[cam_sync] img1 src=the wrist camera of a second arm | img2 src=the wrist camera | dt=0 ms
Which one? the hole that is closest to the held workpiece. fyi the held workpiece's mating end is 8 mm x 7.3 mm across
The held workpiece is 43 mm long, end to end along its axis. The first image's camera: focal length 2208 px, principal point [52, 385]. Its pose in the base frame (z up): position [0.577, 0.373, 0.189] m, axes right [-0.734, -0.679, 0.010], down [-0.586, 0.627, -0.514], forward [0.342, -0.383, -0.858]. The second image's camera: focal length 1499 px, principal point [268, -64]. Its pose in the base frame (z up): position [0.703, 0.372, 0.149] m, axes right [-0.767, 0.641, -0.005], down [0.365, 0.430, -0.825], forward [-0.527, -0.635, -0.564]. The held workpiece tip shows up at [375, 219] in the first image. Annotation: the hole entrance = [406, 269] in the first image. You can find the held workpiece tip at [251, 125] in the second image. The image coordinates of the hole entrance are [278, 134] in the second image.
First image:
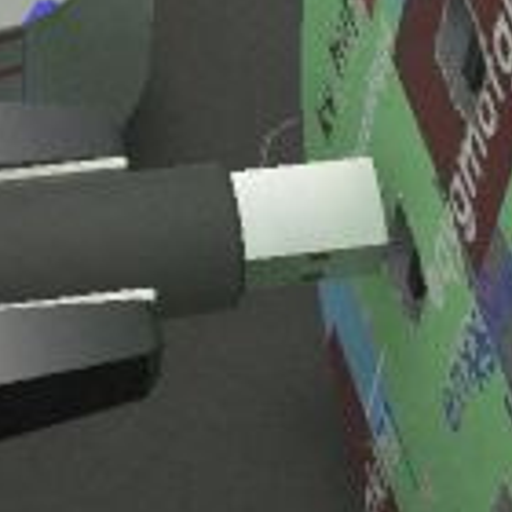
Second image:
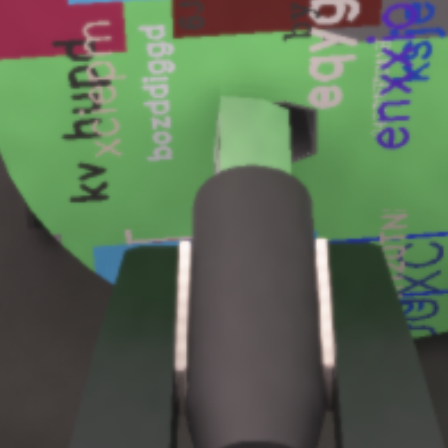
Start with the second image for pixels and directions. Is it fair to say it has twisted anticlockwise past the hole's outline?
No

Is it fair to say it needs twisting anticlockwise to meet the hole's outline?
Yes

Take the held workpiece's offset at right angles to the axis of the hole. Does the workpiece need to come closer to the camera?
No.

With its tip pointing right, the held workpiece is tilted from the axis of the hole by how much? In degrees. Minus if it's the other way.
+4

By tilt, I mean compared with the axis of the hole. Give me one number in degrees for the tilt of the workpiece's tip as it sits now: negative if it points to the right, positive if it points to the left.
-4°

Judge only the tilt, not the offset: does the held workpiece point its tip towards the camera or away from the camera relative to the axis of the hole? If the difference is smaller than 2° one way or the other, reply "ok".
ok
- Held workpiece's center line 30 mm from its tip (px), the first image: [11, 261]
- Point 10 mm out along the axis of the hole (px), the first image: [289, 291]
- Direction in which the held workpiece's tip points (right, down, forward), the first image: [0.99, -0.12, 0.09]
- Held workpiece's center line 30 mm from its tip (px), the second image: [254, 347]
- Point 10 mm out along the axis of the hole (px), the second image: [288, 198]
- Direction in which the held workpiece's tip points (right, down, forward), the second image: [-0.02, -0.56, 0.83]
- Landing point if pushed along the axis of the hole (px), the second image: [249, 111]
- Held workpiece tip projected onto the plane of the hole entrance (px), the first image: [401, 214]

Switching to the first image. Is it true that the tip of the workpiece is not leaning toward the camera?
No

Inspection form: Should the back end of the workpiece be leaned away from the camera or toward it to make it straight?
The back end should be leaned 2° toward the camera.
